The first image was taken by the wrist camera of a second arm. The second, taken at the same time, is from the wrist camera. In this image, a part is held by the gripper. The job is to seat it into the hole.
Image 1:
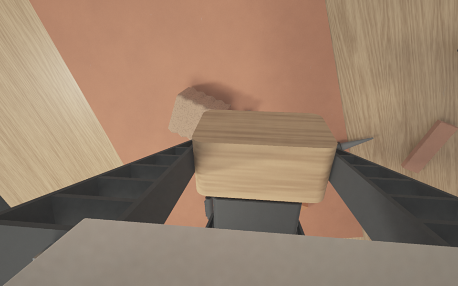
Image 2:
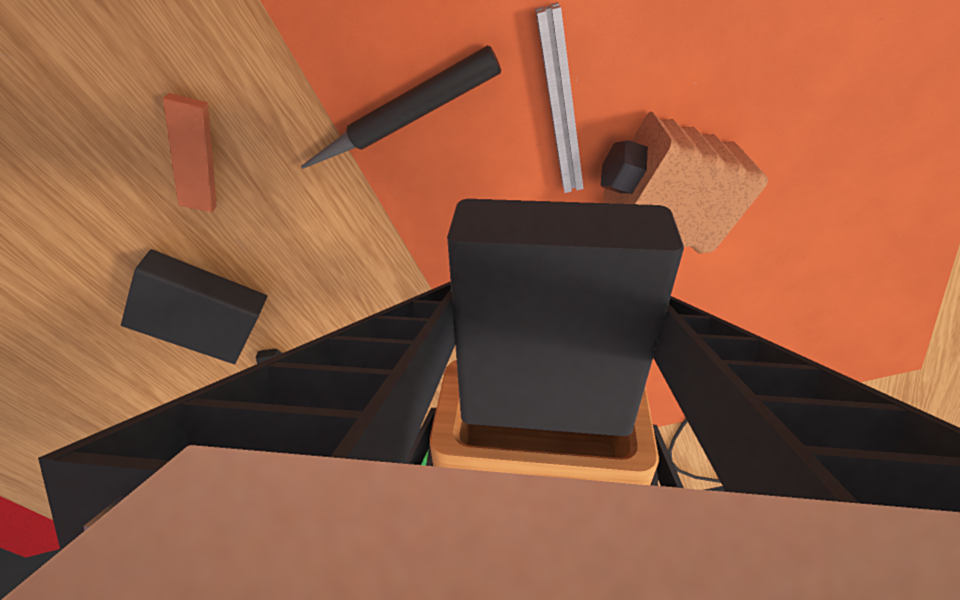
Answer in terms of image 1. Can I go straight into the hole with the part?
Yes. It's lined up and straight, so slide it straight in.
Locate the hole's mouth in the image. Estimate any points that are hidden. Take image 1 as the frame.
x=257, y=180
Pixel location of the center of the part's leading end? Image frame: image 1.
x=256, y=190
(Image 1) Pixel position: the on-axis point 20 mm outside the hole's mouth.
x=255, y=204
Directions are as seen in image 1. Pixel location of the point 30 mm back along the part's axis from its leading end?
x=254, y=223
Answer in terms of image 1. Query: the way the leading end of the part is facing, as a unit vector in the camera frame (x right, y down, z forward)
[0.00, -0.87, -0.49]
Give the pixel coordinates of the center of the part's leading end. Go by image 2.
x=545, y=403
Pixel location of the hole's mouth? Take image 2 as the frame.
x=544, y=418
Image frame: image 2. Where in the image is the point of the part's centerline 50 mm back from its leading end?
x=556, y=286
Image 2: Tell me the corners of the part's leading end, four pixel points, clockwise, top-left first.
x=469, y=375, x=624, y=385, x=631, y=436, x=461, y=422
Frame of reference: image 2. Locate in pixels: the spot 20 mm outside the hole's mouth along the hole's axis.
x=547, y=379
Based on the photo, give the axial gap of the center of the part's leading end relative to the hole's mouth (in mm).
8 mm
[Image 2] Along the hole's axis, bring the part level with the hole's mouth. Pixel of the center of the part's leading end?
x=544, y=418
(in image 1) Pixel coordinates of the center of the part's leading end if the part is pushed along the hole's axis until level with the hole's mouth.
x=257, y=180
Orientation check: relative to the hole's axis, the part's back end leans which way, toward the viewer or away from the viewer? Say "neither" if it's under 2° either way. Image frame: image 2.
neither
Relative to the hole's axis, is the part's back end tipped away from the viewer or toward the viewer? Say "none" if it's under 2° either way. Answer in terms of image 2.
none
